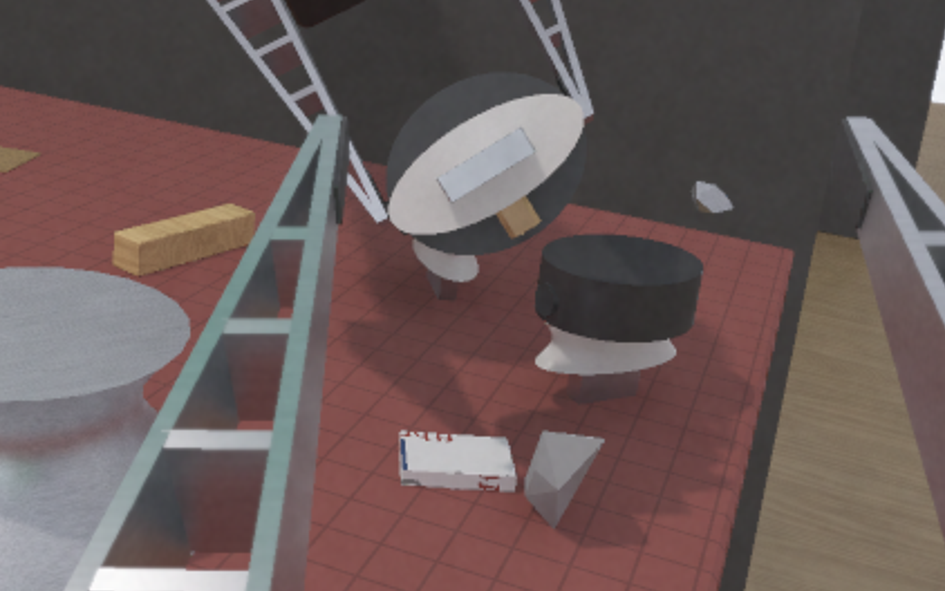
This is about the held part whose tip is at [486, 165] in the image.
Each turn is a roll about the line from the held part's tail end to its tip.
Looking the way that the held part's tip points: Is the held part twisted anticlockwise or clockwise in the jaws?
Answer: Clockwise
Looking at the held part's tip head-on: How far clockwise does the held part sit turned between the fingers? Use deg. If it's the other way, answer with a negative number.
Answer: -5
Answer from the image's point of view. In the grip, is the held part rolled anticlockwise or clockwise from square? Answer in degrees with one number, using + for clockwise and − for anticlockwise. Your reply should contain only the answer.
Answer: -5
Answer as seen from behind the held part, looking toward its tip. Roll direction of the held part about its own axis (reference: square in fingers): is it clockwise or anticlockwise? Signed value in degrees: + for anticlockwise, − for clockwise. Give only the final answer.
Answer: -5
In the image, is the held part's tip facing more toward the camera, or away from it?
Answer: Toward
